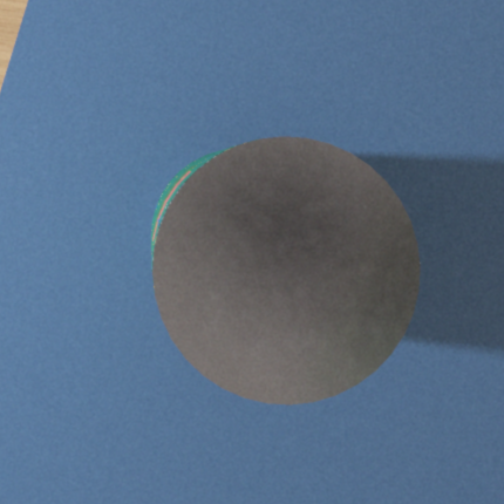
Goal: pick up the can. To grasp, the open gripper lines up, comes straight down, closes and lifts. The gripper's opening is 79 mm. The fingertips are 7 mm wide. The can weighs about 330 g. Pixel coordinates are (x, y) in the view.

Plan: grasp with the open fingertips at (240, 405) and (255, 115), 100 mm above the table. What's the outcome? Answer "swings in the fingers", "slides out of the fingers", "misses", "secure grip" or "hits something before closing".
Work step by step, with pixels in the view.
Way in: clear.
The fingers overlap it by 22 mm from their tips.
Width at the pads: 65 mm
Once gripped, the pads press on it about 10° from head-on.
Weight: about 330 g
Center of mass: (255, 248), 7 mm horizontally from the middle of where it's gripped
The pads can hold that.
Answer: secure grip
